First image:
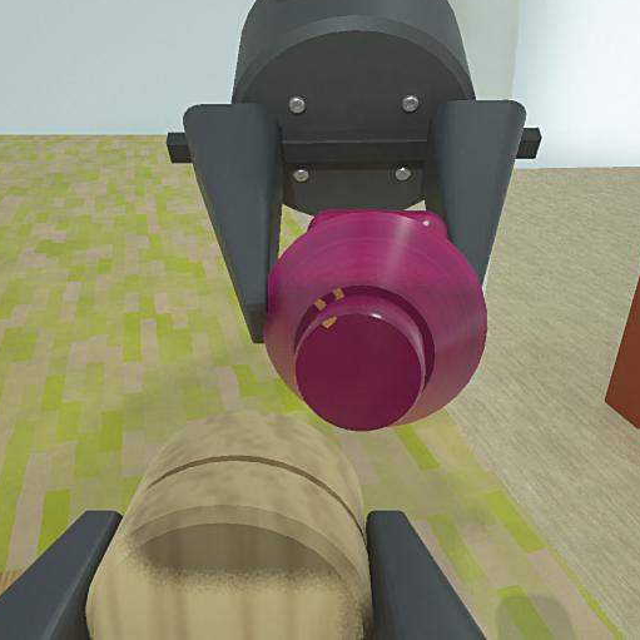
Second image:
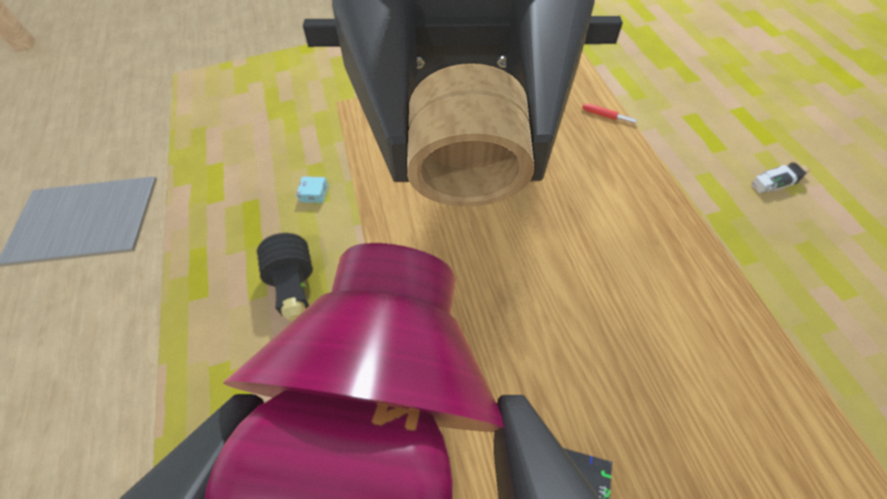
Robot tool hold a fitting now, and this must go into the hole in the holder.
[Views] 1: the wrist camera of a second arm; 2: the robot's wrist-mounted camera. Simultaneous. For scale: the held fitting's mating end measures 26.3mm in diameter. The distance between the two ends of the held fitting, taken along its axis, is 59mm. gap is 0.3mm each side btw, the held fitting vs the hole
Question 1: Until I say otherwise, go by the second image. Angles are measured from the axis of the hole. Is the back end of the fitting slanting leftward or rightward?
It slants leftward.
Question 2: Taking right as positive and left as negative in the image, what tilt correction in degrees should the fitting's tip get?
-9°
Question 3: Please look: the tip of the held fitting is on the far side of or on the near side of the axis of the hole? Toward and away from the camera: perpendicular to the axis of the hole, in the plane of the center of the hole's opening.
Near side
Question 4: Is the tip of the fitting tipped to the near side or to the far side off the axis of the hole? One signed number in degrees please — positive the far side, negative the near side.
-1
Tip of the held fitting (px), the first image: [357, 374]
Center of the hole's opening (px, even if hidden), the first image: [252, 510]
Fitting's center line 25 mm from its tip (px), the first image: [368, 333]
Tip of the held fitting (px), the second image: [398, 266]
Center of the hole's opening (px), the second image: [470, 174]
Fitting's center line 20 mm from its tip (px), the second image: [380, 354]
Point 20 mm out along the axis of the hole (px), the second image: [472, 240]
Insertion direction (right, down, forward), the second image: [-0.01, -0.91, 0.42]
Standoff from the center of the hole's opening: 30.8 mm
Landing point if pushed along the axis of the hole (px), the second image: [403, 155]
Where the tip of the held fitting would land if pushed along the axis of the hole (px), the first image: [367, 458]
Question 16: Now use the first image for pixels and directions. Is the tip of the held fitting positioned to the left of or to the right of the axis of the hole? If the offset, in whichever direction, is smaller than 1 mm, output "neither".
Right
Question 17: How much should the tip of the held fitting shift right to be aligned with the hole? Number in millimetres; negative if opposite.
-17.1
